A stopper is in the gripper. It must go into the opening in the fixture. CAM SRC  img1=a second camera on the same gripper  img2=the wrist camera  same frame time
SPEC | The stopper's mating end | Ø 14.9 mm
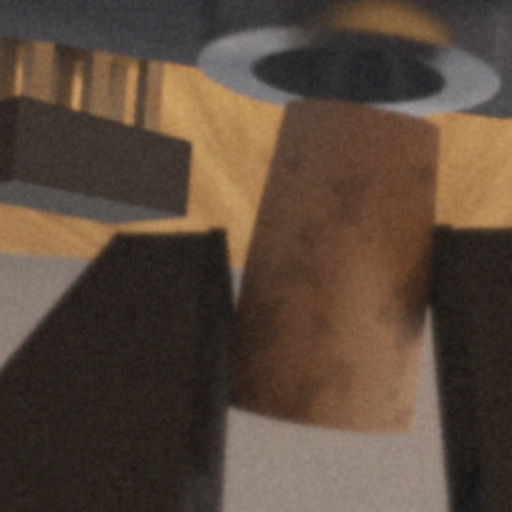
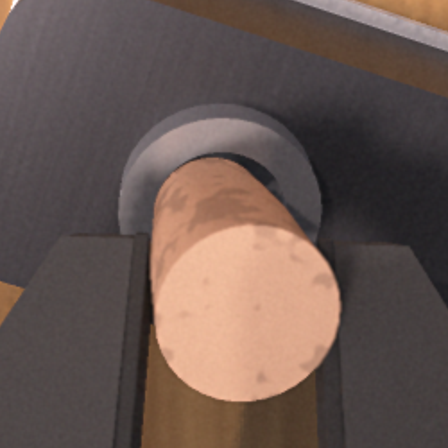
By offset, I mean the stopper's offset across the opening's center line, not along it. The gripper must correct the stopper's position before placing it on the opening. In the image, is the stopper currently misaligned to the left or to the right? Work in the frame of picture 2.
To the left
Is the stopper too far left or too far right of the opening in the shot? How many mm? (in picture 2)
Left, 1.2 mm
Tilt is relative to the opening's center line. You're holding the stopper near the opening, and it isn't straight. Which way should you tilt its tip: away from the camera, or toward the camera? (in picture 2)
toward
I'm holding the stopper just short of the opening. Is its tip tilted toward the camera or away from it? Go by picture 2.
Away from the camera.
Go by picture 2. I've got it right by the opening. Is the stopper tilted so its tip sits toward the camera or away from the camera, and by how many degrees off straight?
Tip away from the camera, 6°
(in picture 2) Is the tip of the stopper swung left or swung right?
It's swung left.
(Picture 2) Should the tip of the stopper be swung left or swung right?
It should be swung right.
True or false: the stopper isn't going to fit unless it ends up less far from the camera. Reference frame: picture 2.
False
